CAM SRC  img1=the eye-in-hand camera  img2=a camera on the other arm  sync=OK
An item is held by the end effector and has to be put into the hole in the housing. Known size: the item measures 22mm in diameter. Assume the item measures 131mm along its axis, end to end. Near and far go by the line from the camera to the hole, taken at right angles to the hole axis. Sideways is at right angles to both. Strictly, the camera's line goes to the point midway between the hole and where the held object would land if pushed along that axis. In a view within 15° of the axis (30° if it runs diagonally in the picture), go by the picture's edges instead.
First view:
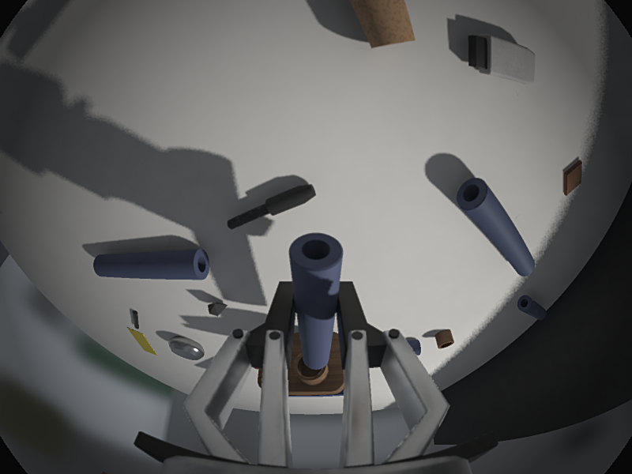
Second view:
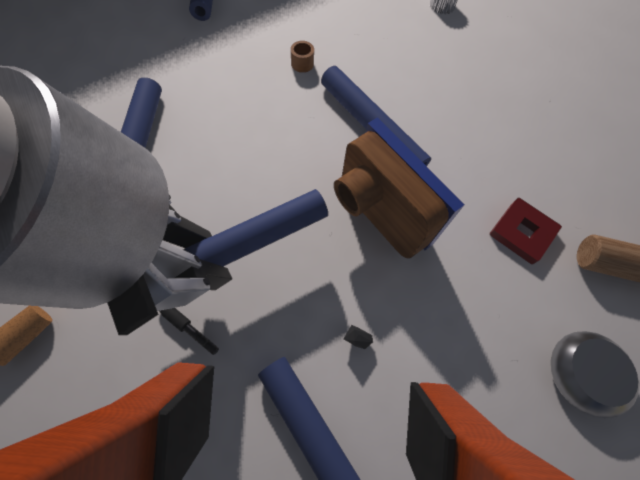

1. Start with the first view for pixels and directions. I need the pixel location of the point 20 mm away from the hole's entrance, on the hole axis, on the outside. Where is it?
(305, 358)

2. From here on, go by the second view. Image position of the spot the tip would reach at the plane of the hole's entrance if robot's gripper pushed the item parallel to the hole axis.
(339, 191)

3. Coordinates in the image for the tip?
(321, 203)

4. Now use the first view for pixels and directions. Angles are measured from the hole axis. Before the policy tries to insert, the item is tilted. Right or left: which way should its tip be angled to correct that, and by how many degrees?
Right, 7.4 degrees

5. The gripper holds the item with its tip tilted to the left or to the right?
The tip is tilted to the left.

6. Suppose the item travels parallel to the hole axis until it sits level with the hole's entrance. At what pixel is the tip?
(318, 363)

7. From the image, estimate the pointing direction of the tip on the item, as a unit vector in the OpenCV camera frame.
[0.00, 0.75, 0.66]

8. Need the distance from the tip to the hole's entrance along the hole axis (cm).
1.67 cm

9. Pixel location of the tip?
(315, 357)

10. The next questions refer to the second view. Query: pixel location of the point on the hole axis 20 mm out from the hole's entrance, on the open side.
(324, 212)

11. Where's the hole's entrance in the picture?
(346, 198)

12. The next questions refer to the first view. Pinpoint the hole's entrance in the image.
(309, 365)

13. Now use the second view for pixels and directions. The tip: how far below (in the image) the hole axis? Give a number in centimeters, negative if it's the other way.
-0.72
